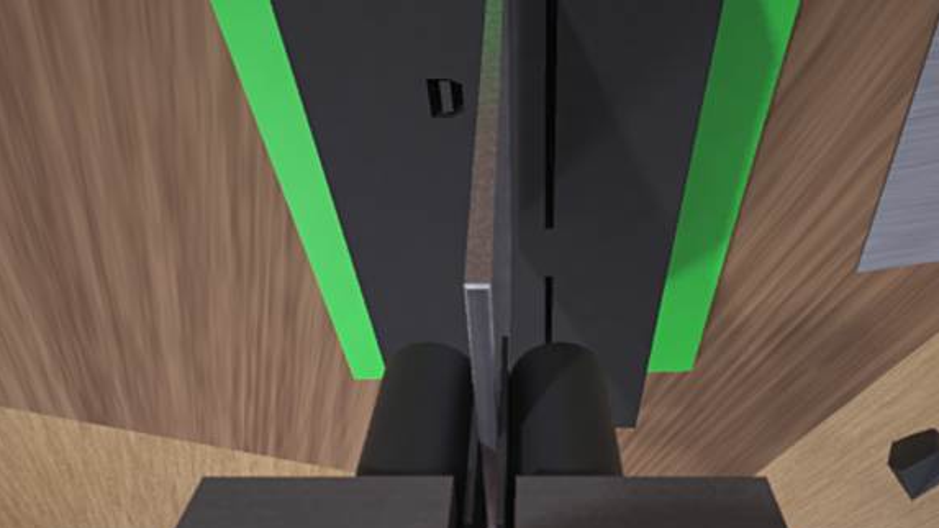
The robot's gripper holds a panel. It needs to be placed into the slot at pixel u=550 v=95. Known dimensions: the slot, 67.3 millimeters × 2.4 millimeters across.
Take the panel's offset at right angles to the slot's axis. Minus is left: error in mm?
-10.0 mm
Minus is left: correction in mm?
10.0 mm
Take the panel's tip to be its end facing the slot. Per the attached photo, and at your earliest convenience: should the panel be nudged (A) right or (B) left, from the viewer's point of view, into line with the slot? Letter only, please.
A
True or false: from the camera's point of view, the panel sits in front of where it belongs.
True
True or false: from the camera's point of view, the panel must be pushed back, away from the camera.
True
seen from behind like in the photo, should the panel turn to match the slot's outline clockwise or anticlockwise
anticlockwise
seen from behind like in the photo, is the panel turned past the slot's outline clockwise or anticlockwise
clockwise
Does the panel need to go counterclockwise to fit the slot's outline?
Yes
